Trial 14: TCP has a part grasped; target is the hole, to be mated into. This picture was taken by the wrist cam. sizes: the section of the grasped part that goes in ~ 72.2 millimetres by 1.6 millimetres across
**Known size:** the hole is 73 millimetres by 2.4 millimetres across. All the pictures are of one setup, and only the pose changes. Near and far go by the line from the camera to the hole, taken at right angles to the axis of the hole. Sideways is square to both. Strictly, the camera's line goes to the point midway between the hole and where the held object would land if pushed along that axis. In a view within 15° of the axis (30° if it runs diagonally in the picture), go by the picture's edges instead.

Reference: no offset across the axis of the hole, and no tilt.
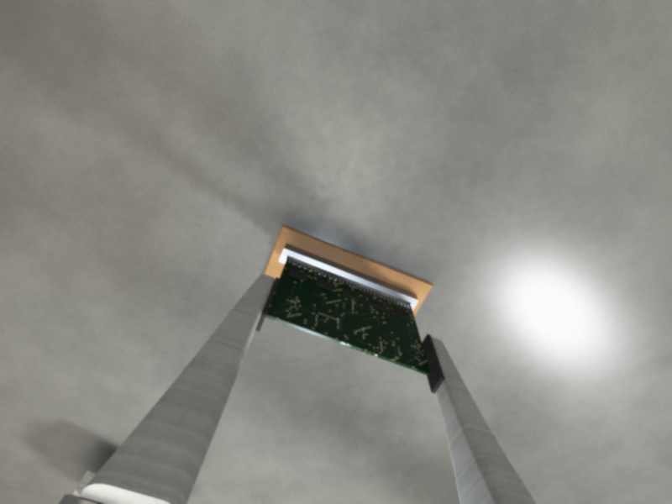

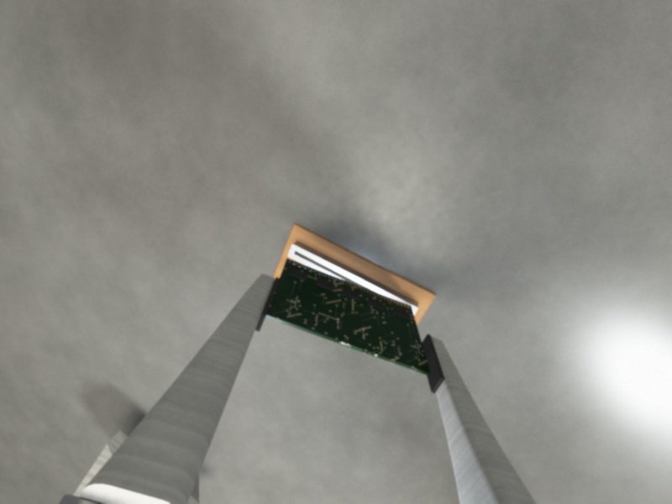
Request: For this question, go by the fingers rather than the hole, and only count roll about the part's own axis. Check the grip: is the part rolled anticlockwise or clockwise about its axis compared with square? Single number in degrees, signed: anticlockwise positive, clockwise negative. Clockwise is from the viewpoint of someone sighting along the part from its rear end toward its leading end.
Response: 0
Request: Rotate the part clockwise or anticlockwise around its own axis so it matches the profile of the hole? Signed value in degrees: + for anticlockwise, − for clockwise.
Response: 0
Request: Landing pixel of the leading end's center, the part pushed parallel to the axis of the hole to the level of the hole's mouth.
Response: (353, 276)
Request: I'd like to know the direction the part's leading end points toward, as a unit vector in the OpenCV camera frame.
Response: [0.03, -0.39, 0.92]

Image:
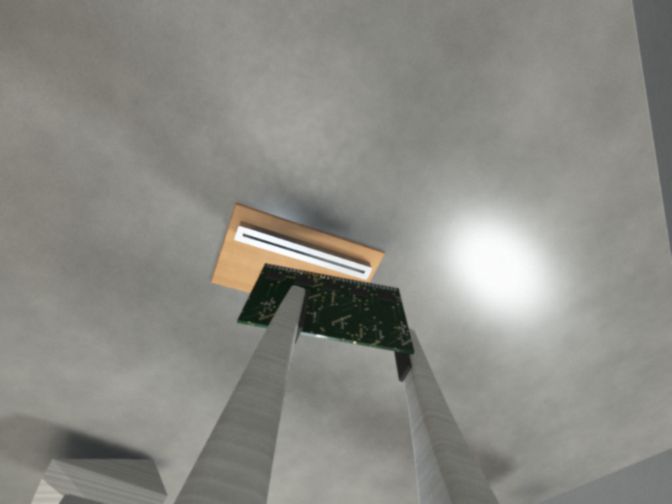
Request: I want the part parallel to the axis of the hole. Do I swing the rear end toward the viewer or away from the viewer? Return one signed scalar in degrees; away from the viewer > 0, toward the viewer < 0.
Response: 6
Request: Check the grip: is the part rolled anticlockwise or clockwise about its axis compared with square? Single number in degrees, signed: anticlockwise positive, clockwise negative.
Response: 12
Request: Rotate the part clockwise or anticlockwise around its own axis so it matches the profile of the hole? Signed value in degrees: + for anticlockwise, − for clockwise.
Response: -12
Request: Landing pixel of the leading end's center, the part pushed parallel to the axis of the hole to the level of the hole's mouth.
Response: (329, 261)
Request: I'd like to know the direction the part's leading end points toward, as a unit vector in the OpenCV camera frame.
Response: [0.03, -0.39, 0.92]

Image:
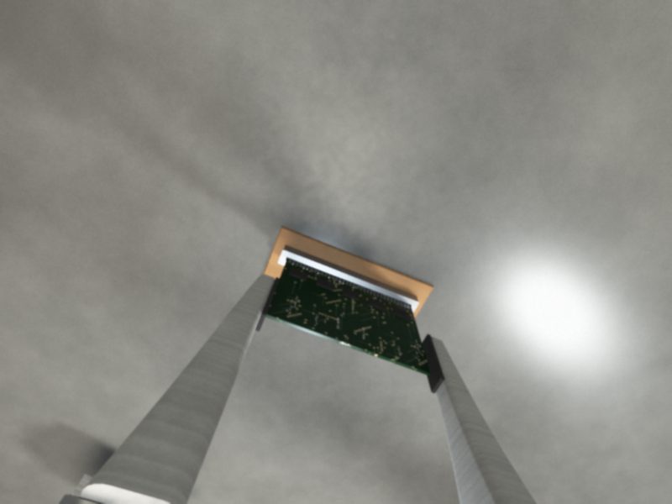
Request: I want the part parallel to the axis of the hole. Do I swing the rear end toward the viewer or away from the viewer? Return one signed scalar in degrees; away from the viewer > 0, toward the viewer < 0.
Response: 0
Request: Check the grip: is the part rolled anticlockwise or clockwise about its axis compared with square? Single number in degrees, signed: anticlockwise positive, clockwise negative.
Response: 0
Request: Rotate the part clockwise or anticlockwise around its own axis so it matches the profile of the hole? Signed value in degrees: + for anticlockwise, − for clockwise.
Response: 0
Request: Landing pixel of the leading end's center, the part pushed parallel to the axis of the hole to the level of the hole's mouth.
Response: (350, 283)
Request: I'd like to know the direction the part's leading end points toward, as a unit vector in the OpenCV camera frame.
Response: [0.03, -0.39, 0.92]

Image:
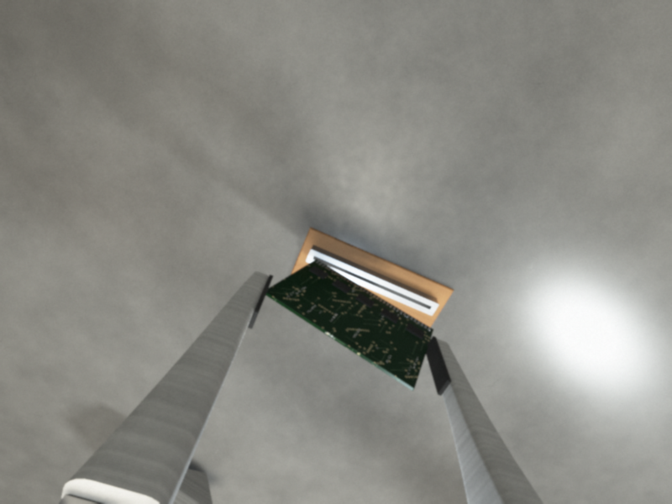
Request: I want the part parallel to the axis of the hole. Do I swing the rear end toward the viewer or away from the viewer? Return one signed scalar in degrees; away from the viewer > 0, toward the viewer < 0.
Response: 7
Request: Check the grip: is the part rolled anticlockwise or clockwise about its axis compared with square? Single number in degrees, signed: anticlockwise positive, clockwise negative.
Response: 0
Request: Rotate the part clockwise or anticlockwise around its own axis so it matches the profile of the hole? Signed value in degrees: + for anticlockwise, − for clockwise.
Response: 0
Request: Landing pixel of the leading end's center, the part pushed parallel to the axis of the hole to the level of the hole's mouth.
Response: (372, 283)
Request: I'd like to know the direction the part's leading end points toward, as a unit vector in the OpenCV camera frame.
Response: [0.37, -0.23, 0.90]

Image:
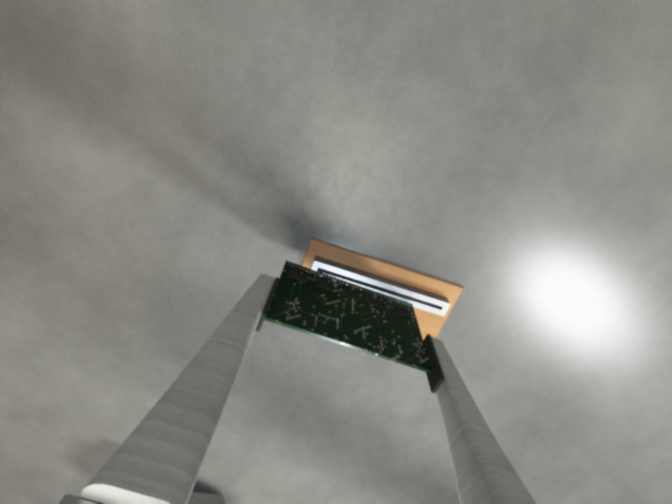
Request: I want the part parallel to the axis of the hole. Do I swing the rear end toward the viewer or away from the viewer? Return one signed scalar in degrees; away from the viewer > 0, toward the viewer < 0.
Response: 0
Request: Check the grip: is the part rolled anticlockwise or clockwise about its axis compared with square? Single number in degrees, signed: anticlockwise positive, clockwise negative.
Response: 2
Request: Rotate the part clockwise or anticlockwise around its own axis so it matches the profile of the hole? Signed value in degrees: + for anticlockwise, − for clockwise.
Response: 2
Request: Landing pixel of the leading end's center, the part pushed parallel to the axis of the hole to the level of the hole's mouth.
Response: (350, 281)
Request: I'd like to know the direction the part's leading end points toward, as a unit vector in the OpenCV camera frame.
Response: [0.03, -0.39, 0.92]

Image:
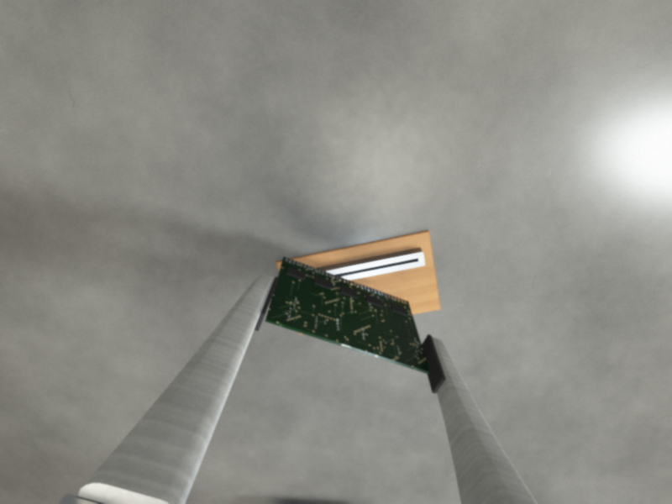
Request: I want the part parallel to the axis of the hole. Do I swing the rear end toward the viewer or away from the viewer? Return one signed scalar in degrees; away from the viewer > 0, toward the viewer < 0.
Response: -3
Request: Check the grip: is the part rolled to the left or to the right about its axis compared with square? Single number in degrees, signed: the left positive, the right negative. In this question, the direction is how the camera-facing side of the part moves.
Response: 0
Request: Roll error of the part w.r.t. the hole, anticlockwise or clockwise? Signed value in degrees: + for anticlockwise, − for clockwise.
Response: -36
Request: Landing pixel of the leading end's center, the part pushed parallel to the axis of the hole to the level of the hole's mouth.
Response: (347, 268)
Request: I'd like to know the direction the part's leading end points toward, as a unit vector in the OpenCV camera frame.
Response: [-0.01, -0.44, 0.90]

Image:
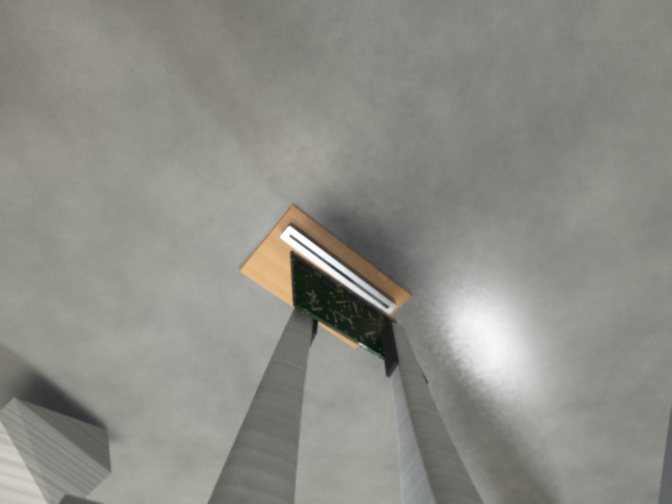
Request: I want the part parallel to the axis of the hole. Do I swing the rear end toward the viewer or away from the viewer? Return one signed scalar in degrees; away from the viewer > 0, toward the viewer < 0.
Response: 2
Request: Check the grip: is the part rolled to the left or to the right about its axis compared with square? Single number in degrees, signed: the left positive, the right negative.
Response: -16
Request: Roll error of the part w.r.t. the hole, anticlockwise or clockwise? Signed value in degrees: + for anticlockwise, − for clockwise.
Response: 0
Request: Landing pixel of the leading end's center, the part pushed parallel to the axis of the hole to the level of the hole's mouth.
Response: (345, 275)
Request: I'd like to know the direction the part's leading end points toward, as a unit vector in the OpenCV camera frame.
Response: [-0.15, -0.37, 0.92]
